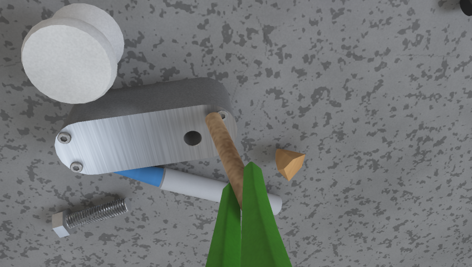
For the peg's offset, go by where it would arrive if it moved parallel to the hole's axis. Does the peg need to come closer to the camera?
No.
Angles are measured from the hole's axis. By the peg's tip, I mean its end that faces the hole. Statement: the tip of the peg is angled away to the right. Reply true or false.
false
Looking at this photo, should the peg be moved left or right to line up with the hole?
It should be moved left.
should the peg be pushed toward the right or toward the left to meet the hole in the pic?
toward the left
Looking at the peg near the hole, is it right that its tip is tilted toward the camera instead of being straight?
Yes
